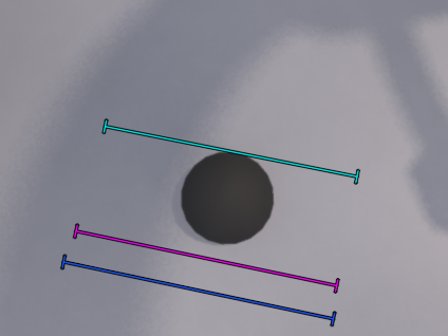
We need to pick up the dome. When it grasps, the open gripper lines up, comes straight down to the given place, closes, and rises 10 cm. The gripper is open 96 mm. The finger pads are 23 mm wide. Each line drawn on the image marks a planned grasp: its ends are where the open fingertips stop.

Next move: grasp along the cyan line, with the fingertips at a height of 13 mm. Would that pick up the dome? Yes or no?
No
